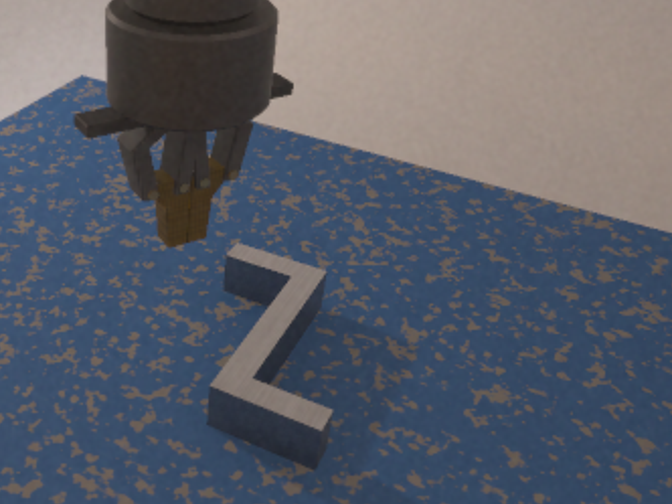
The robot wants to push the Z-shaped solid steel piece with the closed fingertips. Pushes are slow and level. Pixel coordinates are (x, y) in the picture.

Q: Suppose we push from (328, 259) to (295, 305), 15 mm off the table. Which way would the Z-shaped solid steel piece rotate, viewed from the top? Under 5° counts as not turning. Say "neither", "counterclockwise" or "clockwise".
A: neither

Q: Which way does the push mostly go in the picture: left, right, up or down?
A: down
